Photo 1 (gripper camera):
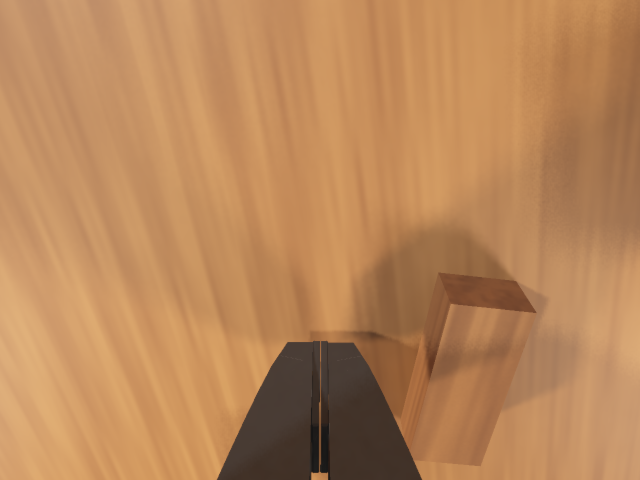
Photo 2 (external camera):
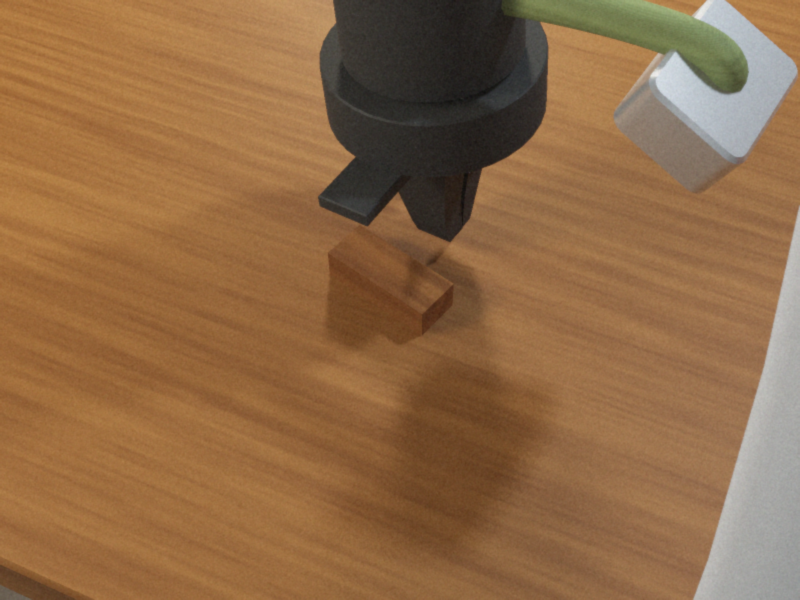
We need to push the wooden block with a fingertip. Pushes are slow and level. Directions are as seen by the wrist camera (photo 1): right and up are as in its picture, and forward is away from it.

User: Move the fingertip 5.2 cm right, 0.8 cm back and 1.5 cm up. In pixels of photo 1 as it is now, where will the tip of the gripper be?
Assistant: (534, 308)

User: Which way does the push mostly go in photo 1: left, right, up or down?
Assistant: right

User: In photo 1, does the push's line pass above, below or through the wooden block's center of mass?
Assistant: Above it

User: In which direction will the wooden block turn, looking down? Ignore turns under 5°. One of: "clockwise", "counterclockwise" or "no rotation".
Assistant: clockwise

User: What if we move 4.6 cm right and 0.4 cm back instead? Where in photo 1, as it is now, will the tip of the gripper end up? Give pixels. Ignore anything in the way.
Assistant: (503, 367)

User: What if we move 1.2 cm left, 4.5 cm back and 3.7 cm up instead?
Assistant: (249, 212)
